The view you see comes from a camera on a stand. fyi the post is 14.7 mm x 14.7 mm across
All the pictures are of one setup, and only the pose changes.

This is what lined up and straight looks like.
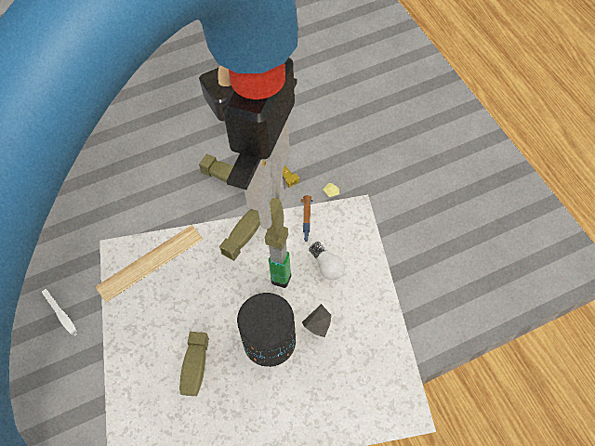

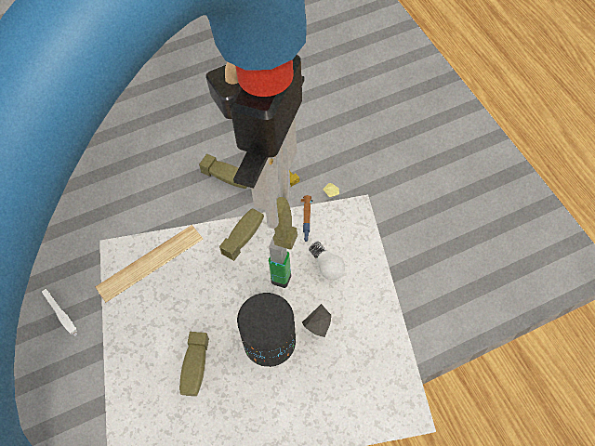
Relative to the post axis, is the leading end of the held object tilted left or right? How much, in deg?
Right, 3 degrees
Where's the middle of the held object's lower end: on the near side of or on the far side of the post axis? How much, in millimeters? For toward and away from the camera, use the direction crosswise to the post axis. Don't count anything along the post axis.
Near side, 4 mm
